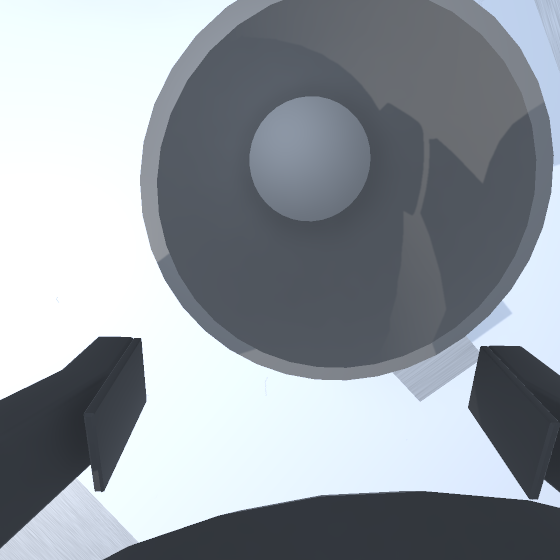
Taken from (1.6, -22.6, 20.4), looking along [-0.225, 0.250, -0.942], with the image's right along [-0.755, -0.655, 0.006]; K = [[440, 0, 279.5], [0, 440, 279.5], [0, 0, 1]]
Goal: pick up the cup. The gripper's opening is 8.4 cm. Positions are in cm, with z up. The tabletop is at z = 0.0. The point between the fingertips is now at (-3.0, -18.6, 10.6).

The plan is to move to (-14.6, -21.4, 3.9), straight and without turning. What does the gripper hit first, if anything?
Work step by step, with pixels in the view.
Path of the gripper's tip: (309, 373) to (536, 397)
Height above the table: 10.6 cm to 3.9 cm
Nothing is in the way.
Answer: Nothing

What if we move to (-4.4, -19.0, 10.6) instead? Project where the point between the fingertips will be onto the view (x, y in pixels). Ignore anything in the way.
(361, 392)

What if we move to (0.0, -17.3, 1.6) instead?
(224, 244)

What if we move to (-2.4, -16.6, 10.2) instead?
(242, 400)

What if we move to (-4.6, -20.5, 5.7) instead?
(369, 288)

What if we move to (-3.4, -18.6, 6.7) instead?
(310, 319)

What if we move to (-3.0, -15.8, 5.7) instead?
(251, 352)

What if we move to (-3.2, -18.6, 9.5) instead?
(311, 356)

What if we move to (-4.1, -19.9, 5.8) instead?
(348, 295)
